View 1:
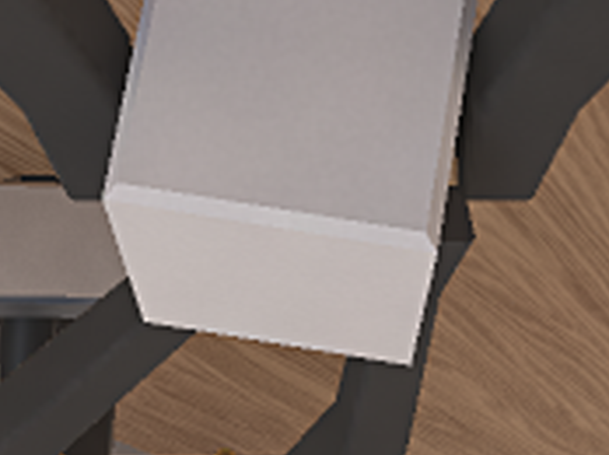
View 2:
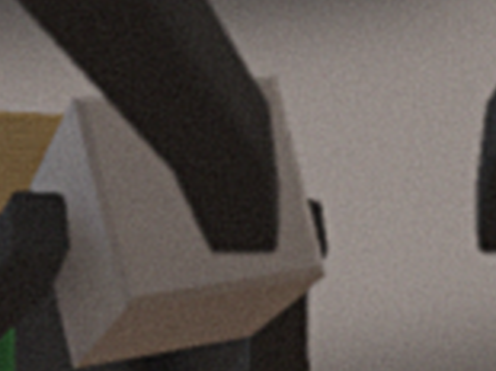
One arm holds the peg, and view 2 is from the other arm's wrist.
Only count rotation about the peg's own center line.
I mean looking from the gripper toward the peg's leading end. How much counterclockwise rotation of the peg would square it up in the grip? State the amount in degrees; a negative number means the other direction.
10
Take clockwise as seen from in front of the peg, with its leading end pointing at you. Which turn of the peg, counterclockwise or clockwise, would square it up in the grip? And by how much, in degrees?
Clockwise, 10 degrees
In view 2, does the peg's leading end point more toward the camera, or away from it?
Toward
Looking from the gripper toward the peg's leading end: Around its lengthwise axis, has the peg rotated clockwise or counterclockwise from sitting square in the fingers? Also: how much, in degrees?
Clockwise, 10 degrees
